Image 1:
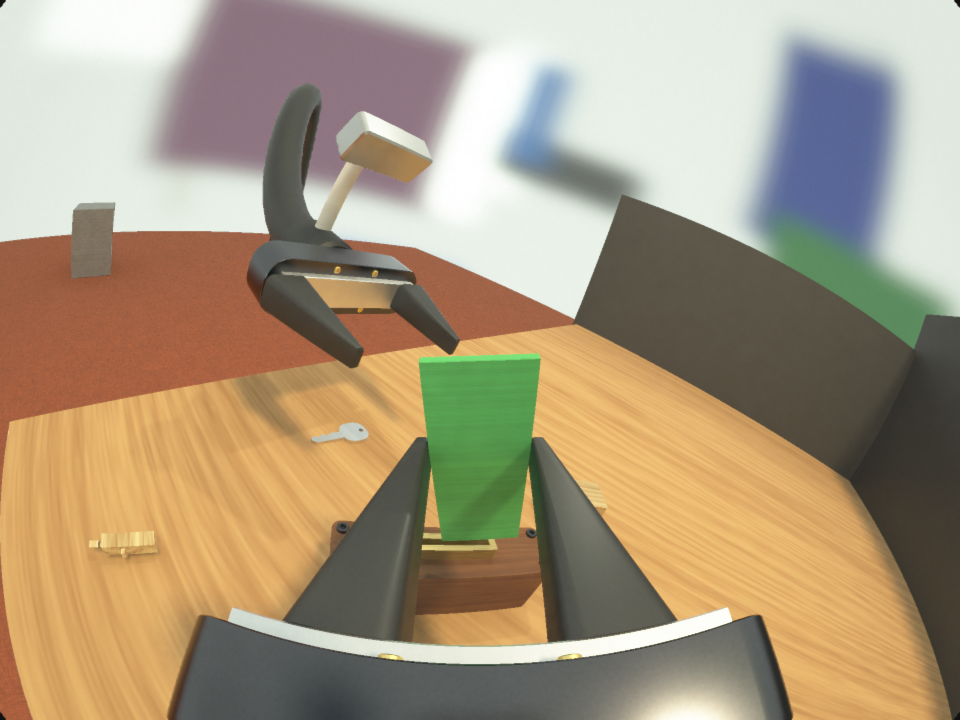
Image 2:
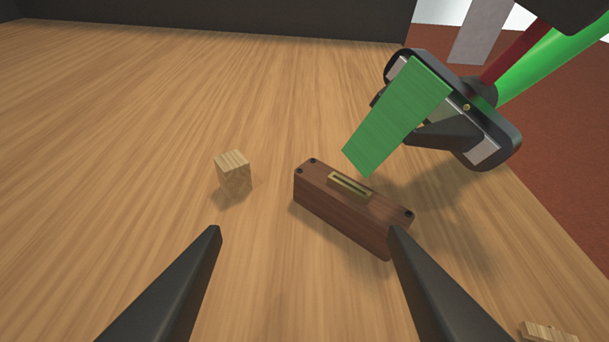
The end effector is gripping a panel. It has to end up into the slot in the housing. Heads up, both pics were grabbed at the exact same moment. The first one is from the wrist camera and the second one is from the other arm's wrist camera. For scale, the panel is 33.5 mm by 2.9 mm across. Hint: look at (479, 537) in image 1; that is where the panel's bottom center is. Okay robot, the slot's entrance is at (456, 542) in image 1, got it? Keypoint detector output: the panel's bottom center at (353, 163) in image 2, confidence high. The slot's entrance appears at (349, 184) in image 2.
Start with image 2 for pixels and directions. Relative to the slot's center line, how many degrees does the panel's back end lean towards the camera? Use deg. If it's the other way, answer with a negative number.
3
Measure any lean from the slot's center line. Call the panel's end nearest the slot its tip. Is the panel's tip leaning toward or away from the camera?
It's leaning away from the camera.
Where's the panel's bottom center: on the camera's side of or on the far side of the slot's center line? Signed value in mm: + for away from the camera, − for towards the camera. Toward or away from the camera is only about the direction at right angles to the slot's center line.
10.1
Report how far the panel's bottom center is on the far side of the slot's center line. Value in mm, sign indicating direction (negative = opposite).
10.1
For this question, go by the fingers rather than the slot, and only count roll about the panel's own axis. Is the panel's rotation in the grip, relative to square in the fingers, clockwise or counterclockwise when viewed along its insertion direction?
Counterclockwise
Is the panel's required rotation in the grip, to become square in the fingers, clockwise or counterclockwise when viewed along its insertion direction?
Clockwise
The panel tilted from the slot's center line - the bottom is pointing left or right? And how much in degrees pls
20 deg left
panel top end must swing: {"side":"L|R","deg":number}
{"side":"L","deg":20}
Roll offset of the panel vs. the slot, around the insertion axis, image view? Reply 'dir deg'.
cw 10
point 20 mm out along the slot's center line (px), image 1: (468, 515)
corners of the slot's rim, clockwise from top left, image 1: (421, 538), (488, 539), (490, 544), (422, 544)
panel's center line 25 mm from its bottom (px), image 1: (479, 505)
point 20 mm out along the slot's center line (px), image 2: (353, 167)
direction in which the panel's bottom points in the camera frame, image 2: [-0.37, 0.58, 0.73]
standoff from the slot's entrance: 15.7 mm
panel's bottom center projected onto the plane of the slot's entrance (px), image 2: (350, 176)
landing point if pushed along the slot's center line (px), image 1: (469, 556)
